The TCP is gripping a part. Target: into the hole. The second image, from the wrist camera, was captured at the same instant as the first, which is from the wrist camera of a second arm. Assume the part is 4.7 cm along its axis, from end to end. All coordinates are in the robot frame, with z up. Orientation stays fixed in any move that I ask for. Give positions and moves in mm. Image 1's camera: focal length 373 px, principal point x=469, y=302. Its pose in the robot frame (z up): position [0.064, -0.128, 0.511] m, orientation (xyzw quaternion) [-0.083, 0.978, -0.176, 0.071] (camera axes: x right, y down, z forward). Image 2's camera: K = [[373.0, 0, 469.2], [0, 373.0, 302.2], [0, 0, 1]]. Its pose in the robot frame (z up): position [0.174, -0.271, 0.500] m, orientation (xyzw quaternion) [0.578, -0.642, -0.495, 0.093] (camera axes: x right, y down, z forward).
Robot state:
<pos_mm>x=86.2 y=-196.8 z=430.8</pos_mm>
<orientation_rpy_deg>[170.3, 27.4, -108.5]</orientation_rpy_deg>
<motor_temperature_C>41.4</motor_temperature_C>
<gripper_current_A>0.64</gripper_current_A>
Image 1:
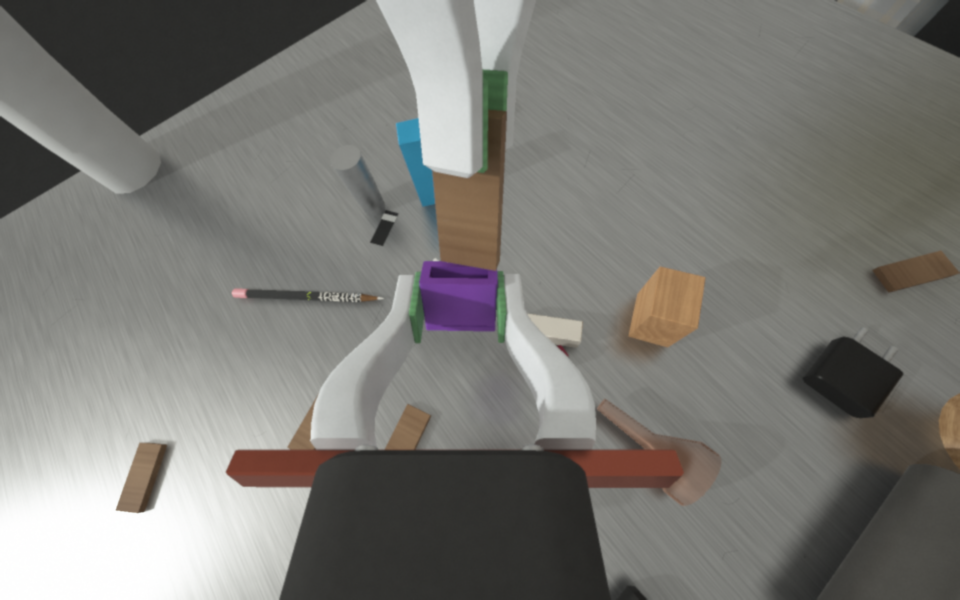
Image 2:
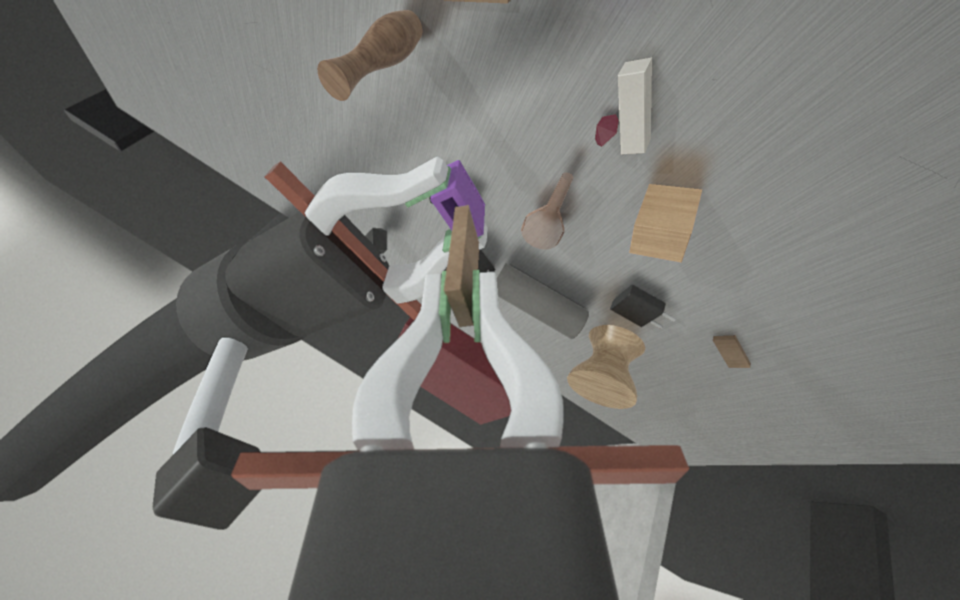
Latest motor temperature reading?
41.4 C
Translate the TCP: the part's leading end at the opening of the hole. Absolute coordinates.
x=89.3 y=-192.6 z=429.9
